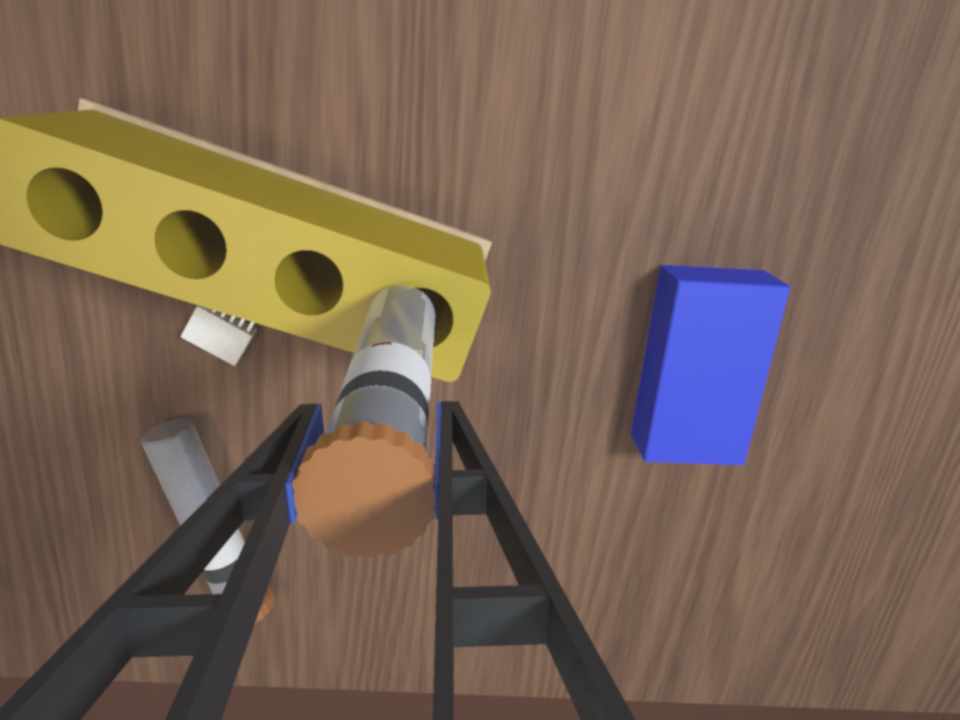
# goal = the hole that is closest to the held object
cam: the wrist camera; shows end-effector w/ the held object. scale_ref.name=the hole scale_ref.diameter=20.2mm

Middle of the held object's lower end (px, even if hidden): (402, 315)
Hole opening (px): (420, 319)
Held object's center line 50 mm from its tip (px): (387, 387)
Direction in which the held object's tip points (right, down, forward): [-0.04, -0.39, 0.92]
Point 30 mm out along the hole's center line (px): (415, 357)
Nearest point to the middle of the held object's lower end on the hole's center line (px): (420, 321)
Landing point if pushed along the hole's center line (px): (402, 313)
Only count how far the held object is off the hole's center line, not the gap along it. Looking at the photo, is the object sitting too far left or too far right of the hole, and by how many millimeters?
Too far left, 6 mm
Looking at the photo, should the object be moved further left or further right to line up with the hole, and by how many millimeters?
Further right, 6 mm
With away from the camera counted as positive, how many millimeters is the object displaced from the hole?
-1 mm
